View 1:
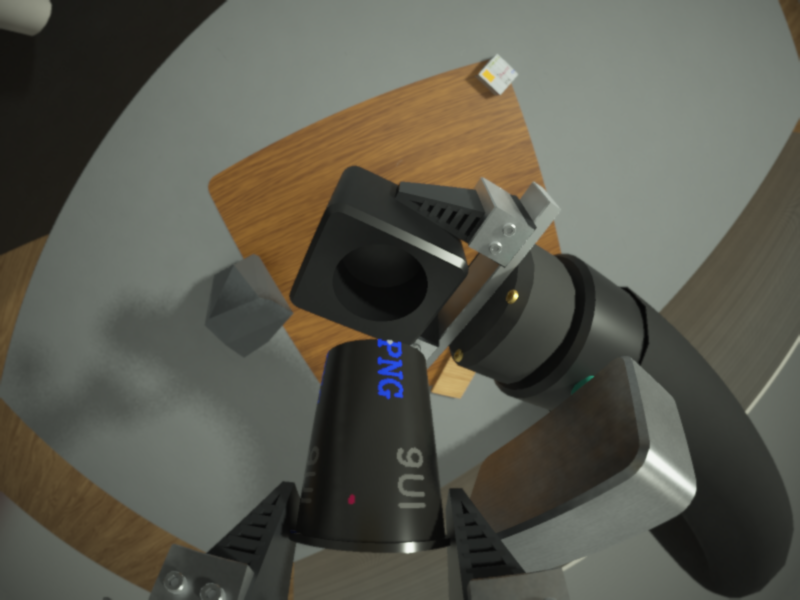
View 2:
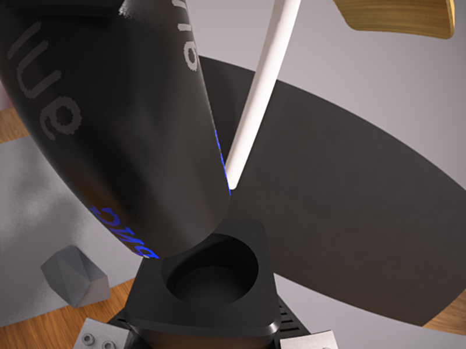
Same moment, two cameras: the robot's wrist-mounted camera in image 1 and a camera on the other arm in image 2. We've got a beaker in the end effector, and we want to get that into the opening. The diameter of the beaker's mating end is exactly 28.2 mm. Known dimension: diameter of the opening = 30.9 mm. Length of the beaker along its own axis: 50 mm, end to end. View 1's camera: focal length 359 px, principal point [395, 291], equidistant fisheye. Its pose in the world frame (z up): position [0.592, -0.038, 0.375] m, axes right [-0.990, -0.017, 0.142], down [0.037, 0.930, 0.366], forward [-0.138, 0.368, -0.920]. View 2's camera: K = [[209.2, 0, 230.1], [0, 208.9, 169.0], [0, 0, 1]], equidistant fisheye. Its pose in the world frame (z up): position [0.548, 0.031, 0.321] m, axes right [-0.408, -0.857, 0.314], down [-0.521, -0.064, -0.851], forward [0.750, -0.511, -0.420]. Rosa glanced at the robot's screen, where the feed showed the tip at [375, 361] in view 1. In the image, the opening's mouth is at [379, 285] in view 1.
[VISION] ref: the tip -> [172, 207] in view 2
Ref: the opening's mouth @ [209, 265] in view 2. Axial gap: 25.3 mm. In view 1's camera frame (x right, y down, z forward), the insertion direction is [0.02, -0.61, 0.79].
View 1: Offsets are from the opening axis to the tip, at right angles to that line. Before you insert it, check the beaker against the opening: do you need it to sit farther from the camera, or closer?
Closer

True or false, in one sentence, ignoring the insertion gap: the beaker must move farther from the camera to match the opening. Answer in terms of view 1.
False, it must not move farther from the camera.
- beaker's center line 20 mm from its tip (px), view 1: [373, 431]
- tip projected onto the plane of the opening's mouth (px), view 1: [380, 304]
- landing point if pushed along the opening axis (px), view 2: [186, 272]
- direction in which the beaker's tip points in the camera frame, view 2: [0.26, 0.80, 0.54]

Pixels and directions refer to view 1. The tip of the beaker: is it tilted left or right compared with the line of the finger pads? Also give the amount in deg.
0°

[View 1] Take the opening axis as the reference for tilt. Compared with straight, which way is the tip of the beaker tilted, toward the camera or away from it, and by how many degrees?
Toward the camera, 18°

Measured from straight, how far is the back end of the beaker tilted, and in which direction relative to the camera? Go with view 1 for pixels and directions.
18°, away from the camera

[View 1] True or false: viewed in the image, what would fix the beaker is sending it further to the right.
False

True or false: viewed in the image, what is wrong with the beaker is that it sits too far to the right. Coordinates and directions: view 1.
True

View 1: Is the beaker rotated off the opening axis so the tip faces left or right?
left

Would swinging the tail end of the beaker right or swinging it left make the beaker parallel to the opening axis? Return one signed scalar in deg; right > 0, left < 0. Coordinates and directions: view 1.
-2
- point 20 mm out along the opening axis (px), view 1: [376, 328]
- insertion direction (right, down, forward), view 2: [0.00, 0.90, 0.43]
